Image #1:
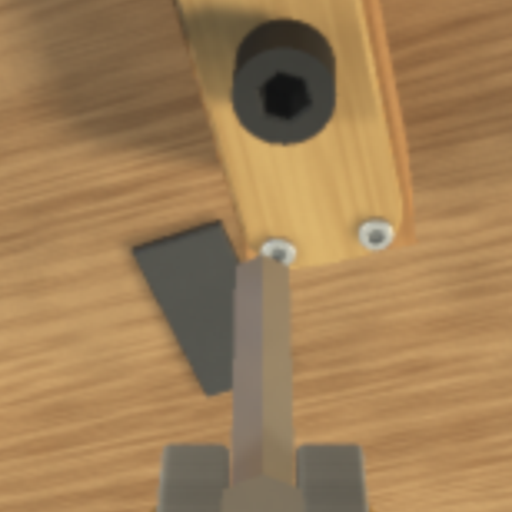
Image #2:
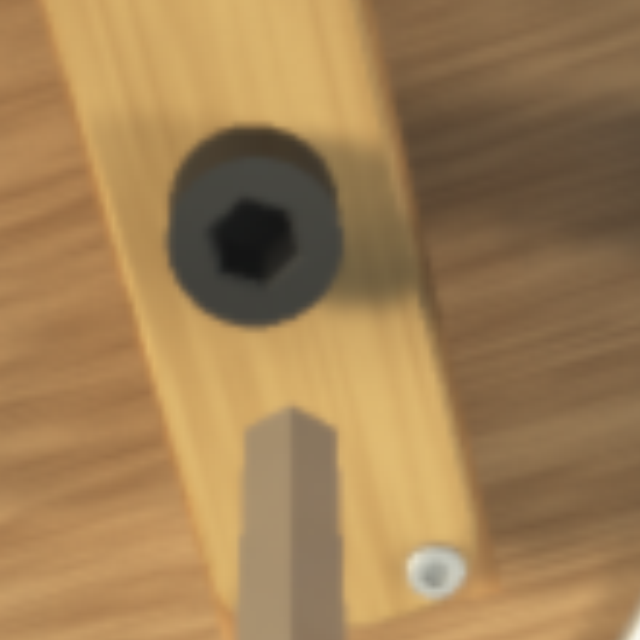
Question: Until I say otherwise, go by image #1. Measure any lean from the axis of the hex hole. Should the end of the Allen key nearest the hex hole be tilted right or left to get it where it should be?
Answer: right

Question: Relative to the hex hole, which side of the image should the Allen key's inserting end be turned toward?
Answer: Right

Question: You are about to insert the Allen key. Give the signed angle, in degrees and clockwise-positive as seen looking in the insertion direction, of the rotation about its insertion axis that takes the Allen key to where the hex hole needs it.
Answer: -13.7°

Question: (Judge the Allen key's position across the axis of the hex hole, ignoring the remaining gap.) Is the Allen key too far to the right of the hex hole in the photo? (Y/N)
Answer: N

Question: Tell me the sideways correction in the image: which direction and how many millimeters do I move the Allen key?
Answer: Right, 2.0 mm

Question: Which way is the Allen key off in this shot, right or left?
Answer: It's off to the left.
